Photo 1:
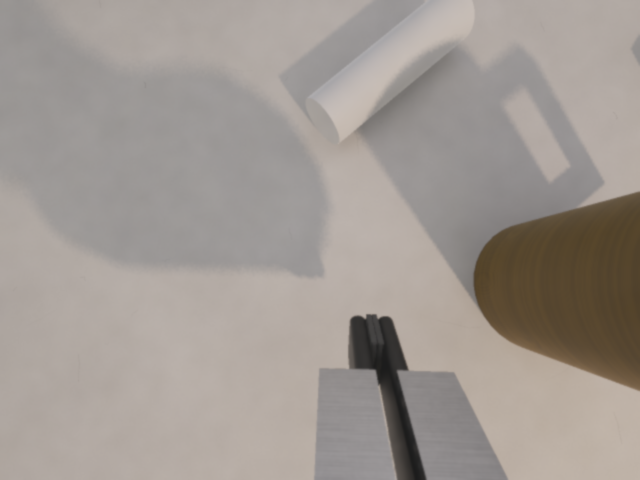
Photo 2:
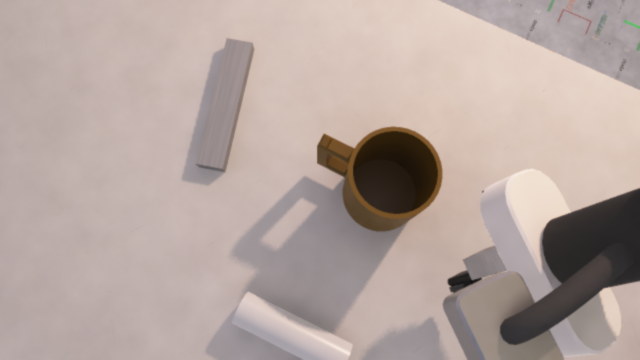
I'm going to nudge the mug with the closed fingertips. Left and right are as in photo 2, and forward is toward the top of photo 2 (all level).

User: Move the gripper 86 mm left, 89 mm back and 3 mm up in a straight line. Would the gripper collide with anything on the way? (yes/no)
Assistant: no
